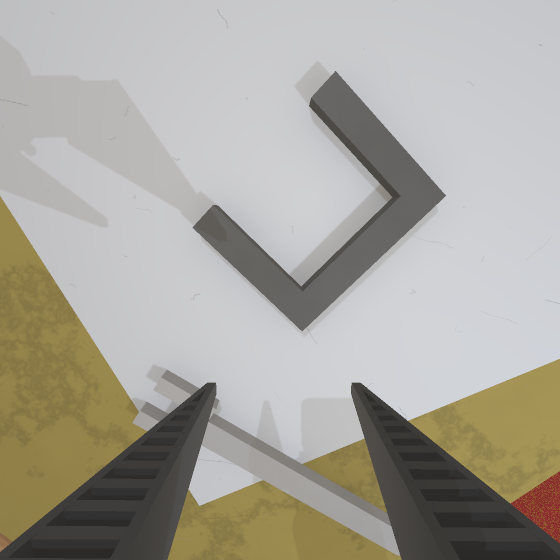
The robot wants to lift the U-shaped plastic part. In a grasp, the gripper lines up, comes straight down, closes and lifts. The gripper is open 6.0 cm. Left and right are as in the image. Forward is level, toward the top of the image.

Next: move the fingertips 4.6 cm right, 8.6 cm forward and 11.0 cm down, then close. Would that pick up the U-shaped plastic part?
No

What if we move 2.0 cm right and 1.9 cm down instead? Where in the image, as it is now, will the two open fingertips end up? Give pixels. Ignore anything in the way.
(264, 367) and (383, 367)

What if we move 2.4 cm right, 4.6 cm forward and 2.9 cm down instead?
(272, 275) and (391, 274)

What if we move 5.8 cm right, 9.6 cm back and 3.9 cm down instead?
(328, 493) and (424, 494)

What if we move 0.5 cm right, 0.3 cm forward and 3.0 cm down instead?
(237, 354) and (349, 353)
